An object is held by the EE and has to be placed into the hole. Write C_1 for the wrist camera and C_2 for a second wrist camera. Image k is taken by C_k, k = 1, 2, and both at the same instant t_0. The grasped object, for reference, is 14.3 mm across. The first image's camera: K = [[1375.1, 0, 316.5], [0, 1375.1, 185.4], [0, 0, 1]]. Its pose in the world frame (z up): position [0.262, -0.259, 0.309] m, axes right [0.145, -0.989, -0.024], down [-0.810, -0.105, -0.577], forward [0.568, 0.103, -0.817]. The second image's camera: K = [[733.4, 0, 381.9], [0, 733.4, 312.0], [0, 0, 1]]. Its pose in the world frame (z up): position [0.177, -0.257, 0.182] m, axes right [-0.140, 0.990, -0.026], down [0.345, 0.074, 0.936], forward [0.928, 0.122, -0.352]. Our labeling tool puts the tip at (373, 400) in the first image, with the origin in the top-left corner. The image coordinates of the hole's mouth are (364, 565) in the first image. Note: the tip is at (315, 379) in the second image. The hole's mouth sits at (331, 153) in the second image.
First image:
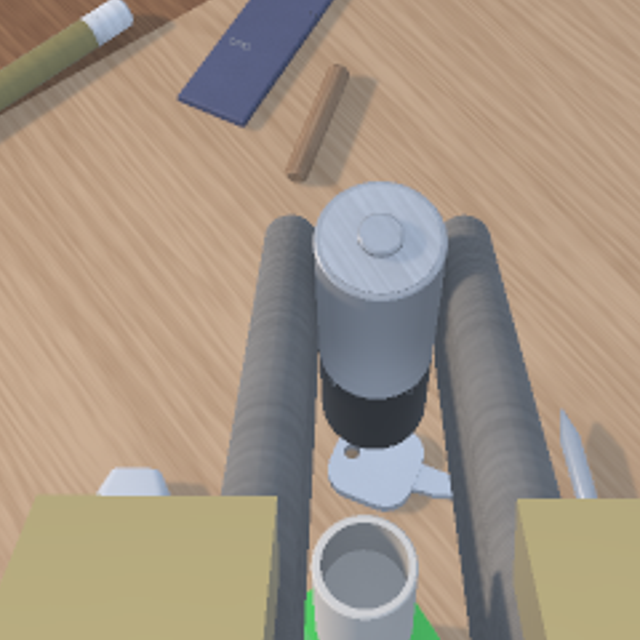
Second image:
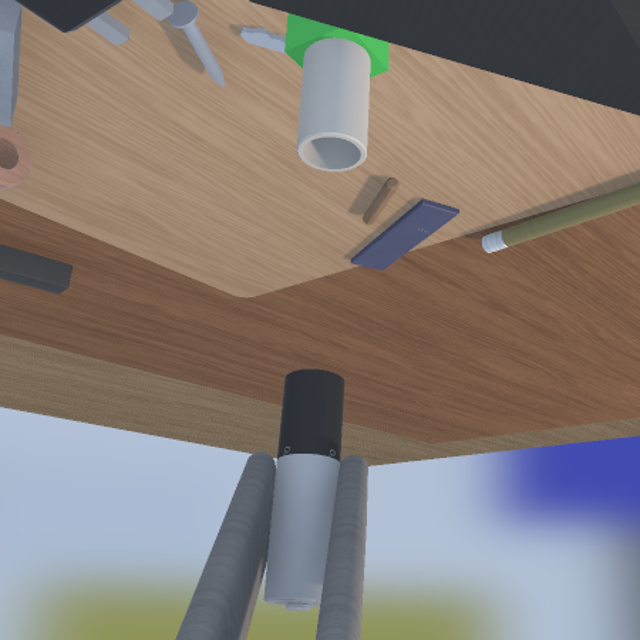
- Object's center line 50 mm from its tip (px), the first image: (380, 238)
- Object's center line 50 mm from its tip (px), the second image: (298, 603)
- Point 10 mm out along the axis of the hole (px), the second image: (329, 186)
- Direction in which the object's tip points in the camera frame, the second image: [0.03, -0.89, 0.45]
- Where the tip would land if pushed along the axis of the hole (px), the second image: (328, 155)
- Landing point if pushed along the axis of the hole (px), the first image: (370, 559)
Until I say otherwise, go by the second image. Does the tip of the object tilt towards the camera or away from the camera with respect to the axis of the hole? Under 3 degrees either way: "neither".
Away
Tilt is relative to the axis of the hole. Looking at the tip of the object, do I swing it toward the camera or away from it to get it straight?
Toward
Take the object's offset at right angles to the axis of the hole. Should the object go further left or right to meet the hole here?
right
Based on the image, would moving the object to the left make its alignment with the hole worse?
Yes
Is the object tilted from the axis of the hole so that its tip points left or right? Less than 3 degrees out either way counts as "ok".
ok
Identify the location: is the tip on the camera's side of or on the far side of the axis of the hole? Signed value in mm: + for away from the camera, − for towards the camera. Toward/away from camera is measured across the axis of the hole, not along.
1.1
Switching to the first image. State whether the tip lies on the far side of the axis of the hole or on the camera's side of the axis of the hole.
Far side
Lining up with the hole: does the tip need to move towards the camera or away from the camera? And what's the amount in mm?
Towards, 1.0 mm
